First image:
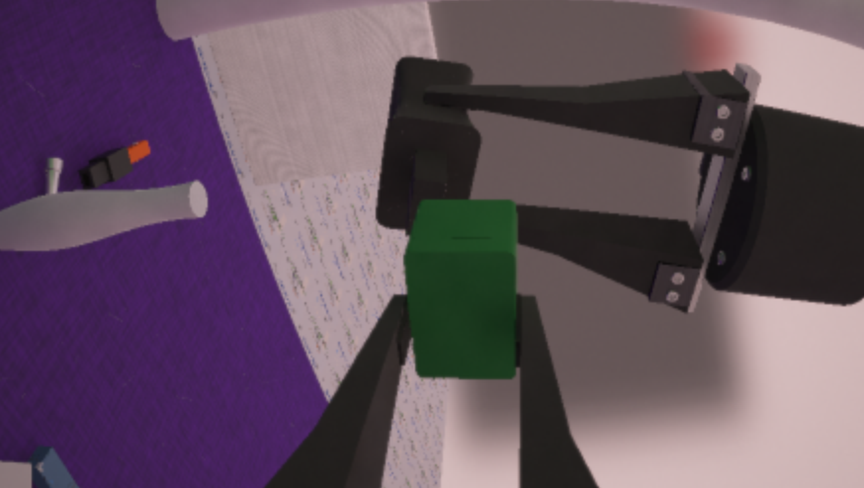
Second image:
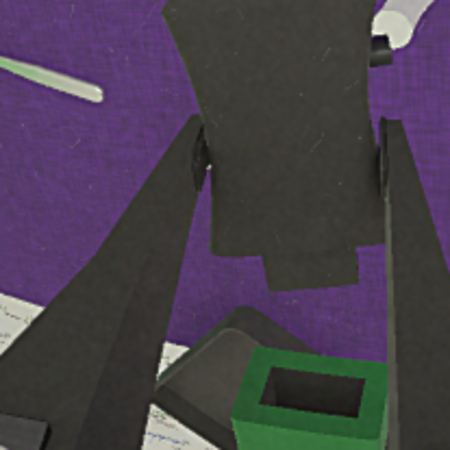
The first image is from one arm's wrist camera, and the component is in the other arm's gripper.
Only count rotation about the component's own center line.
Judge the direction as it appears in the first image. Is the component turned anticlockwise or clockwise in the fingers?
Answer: clockwise
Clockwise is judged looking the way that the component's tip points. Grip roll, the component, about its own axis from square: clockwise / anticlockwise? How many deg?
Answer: 3° anticlockwise
